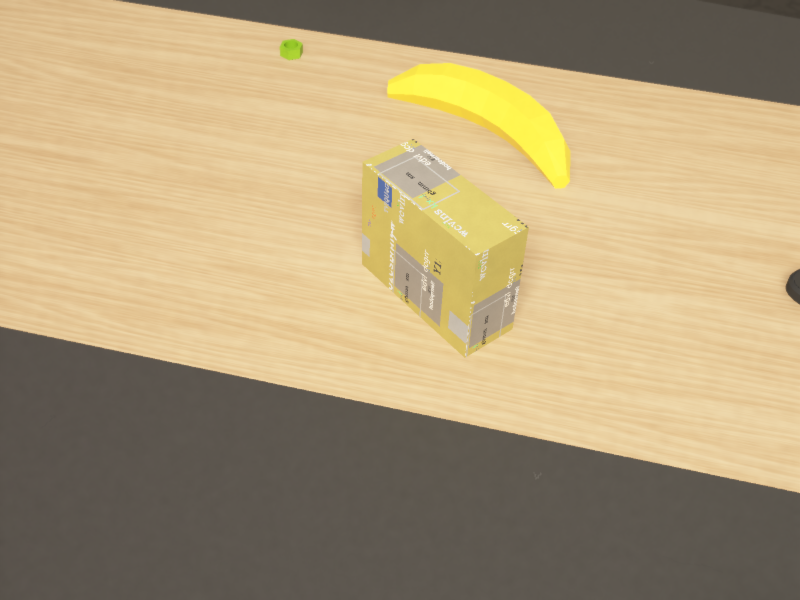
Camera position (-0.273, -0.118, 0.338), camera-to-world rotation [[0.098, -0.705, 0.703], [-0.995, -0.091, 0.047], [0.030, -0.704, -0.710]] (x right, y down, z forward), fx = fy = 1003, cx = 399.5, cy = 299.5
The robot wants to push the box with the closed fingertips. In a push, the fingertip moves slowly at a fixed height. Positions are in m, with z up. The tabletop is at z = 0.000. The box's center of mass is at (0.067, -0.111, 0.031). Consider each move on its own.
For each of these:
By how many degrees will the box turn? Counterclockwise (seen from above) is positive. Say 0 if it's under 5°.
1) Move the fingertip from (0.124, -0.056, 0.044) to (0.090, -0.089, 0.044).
0
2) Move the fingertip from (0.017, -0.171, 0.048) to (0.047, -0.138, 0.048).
0
